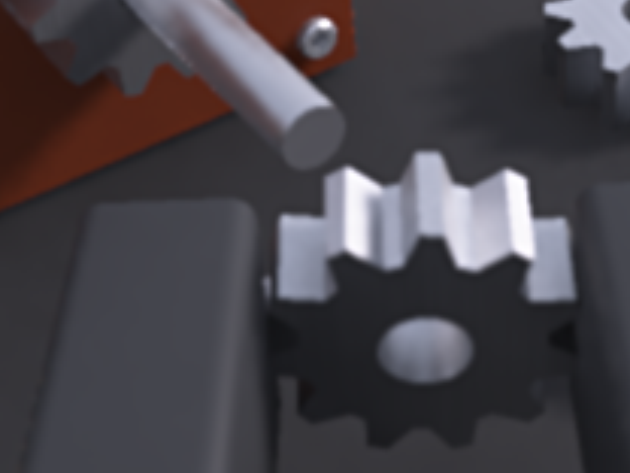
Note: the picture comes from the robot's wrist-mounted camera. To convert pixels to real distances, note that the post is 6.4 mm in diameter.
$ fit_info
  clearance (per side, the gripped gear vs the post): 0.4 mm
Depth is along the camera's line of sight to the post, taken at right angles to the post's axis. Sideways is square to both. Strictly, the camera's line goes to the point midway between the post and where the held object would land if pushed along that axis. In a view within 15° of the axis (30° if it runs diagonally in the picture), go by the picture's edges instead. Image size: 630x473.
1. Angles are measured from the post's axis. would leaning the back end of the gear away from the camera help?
yes

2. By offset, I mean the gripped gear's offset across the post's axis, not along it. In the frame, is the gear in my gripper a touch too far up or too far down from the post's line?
down

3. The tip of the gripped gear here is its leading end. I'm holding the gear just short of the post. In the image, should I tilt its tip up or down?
Down

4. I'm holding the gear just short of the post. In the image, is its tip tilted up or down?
Up
